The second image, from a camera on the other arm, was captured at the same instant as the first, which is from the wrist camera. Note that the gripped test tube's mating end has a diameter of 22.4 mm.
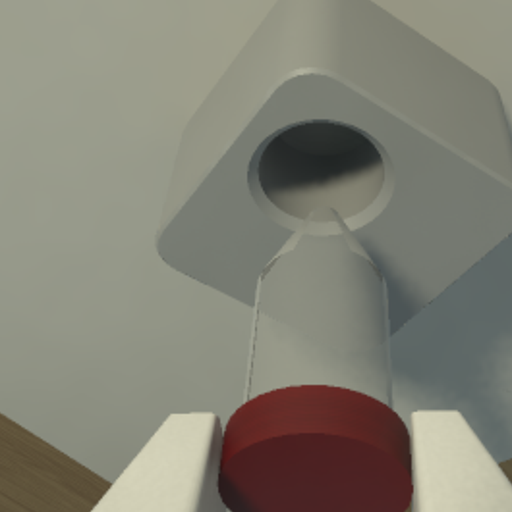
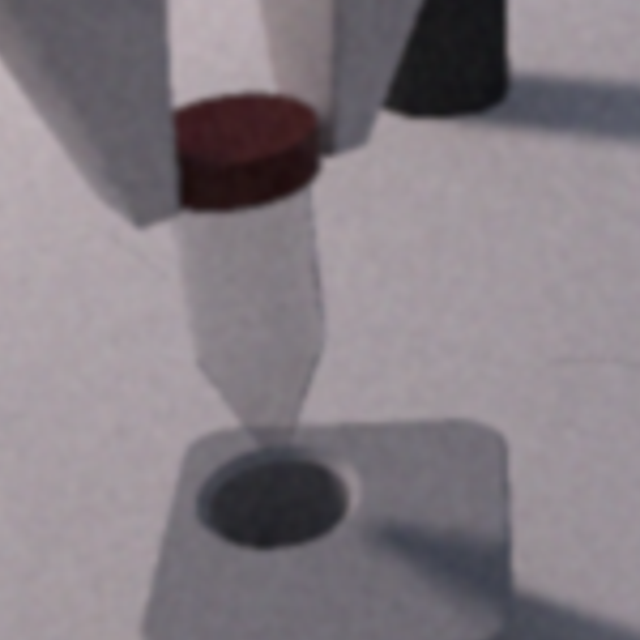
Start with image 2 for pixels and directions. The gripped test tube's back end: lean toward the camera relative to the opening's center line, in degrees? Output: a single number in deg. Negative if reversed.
0

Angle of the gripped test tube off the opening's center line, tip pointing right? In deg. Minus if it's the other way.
0

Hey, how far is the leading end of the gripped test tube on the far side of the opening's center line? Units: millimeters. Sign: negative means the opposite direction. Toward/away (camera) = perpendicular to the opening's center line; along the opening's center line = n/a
0.4

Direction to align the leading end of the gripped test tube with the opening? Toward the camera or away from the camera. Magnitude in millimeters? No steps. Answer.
0.4 mm toward
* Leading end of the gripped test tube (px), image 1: (324, 217)
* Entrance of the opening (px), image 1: (321, 180)
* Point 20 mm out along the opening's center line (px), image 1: (318, 248)
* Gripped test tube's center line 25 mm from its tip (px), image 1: (321, 314)
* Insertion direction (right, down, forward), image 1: [0.04, -0.65, 0.76]
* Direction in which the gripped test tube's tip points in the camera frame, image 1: [0.04, -0.65, 0.76]
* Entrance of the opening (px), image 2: (277, 494)
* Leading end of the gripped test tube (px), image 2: (274, 441)
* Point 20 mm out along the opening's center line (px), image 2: (262, 400)
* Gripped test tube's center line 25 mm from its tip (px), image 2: (255, 315)
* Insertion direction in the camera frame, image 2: [0.00, 0.83, 0.56]
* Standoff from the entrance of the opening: 11.3 mm
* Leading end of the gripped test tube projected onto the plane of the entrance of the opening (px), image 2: (282, 492)
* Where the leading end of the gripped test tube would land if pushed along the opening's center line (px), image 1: (325, 180)

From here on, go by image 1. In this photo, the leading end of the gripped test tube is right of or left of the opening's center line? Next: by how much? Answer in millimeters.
0.9 mm right
